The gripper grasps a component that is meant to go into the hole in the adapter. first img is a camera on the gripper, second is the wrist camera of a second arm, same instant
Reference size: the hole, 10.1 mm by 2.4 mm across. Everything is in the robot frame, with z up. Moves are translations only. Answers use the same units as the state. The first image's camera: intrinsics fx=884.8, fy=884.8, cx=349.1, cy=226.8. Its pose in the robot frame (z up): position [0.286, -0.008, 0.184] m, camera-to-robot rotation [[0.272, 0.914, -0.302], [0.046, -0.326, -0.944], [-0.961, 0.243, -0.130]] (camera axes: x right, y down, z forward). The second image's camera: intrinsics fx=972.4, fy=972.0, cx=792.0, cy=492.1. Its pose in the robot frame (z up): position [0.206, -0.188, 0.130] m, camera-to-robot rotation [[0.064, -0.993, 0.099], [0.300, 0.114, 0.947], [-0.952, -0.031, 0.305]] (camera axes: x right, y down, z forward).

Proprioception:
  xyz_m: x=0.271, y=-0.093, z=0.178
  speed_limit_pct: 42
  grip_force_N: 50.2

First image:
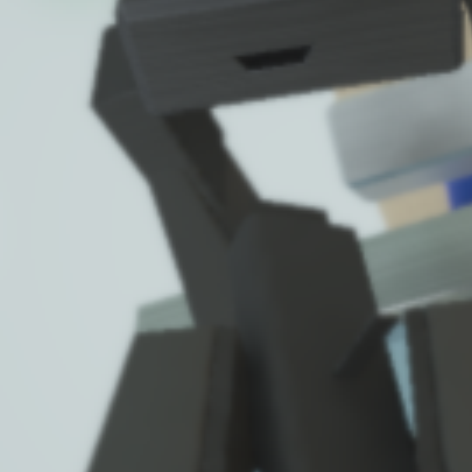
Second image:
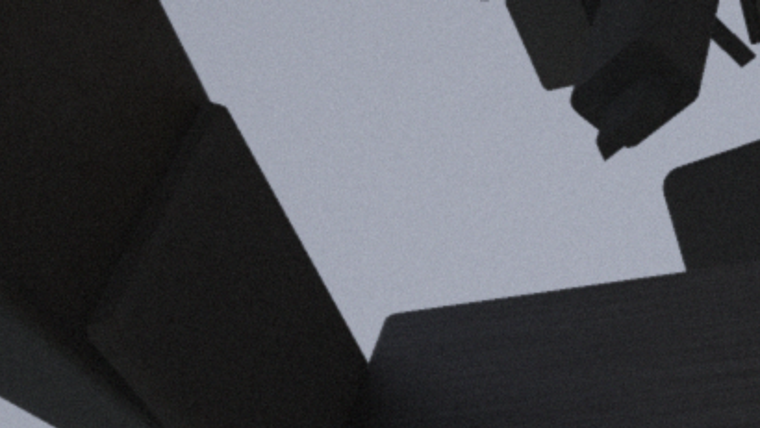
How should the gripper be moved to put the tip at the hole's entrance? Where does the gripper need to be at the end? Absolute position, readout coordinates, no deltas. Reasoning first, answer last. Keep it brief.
Now at x=0.271, y=-0.093, z=0.178
Move by x=-0.023, y=-0.008, z=-0.004
x: 0.271 - 0.023 = 0.248
y: -0.093 - 0.008 = -0.101
z: 0.178 - 0.004 = 0.174
Answer: x=0.248, y=-0.101, z=0.174
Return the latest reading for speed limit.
42%
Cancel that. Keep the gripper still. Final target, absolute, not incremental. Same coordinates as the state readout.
x=0.271, y=-0.093, z=0.178
